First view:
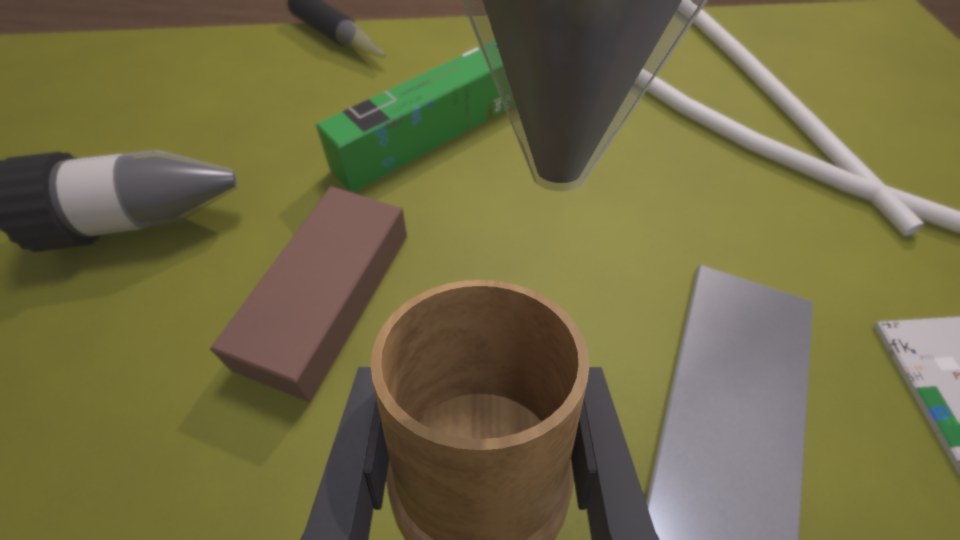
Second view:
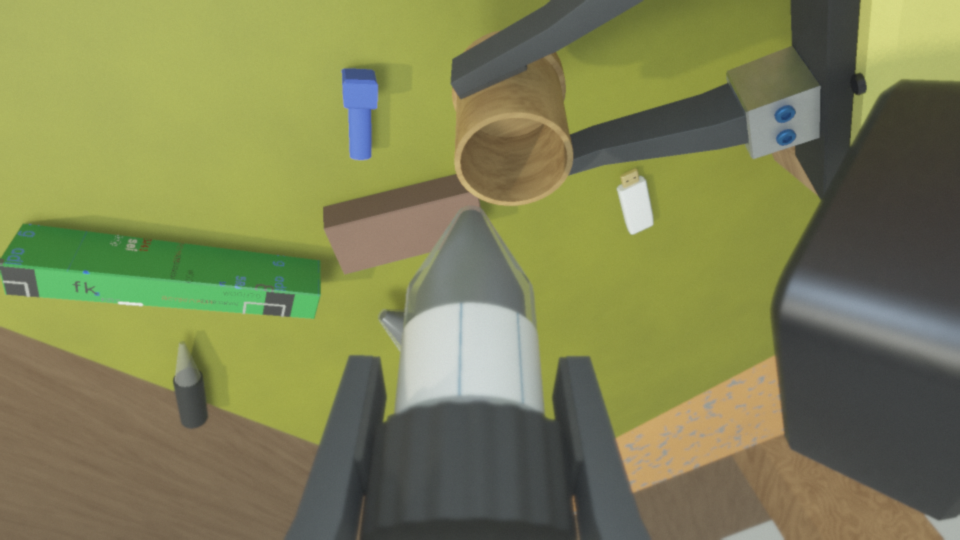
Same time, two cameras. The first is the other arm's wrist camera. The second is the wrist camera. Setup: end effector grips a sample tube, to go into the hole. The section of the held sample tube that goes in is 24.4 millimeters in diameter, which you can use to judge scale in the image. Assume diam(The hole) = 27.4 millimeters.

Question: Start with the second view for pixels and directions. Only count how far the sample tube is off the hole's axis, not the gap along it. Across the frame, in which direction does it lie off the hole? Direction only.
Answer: left

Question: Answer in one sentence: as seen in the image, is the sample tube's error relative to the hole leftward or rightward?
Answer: Its error is leftward.
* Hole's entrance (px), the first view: [480, 351]
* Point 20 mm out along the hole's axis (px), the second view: [517, 219]
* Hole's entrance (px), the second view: [513, 163]
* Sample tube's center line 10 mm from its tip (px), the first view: [567, 96]
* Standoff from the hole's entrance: 23 mm
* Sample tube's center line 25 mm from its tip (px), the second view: [470, 310]
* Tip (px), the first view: [558, 177]
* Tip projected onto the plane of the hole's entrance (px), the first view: [542, 314]
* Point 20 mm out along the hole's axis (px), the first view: [480, 236]
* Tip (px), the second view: [471, 215]
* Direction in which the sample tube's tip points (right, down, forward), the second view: [-0.01, -0.79, 0.62]
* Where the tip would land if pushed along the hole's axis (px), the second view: [471, 147]

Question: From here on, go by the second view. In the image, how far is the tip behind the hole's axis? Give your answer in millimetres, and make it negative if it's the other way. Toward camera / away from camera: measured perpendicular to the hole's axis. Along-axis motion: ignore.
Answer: -6

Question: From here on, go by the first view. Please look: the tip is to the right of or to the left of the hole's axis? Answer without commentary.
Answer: Right
